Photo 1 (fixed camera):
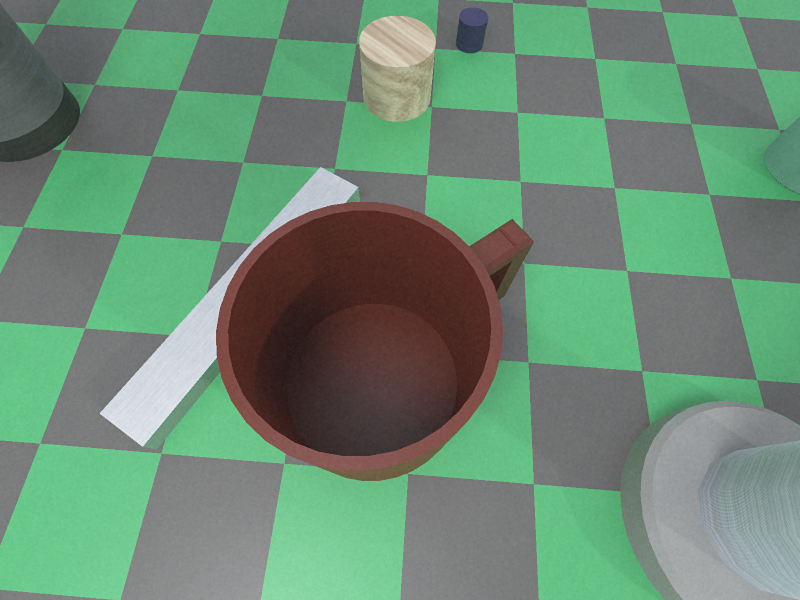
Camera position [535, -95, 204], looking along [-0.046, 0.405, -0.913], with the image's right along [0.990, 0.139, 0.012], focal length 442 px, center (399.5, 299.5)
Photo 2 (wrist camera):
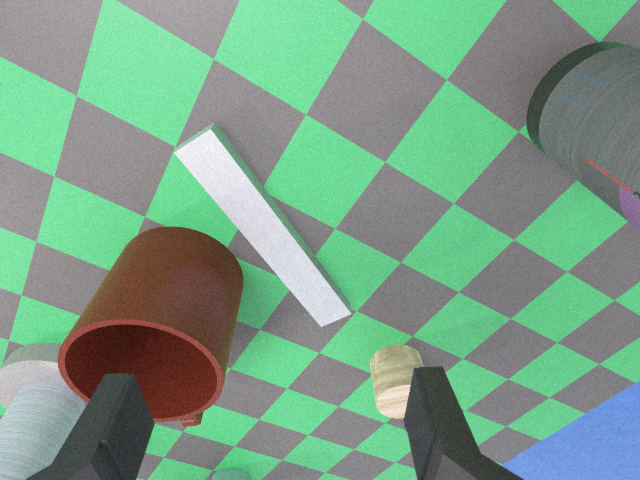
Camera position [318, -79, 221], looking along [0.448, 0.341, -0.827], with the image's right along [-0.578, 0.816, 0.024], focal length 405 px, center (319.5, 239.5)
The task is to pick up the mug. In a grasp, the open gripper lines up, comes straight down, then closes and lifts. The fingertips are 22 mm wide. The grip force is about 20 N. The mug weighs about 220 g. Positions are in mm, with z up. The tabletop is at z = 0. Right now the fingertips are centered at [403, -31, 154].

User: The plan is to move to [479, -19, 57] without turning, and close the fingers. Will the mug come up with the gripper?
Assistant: Yes

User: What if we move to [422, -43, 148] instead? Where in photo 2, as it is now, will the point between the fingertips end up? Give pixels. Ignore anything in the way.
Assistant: [208, 398]

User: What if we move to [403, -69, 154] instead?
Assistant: [143, 343]

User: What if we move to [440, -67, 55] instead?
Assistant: [185, 230]

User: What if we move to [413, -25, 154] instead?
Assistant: [277, 420]

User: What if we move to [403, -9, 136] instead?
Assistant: [338, 371]
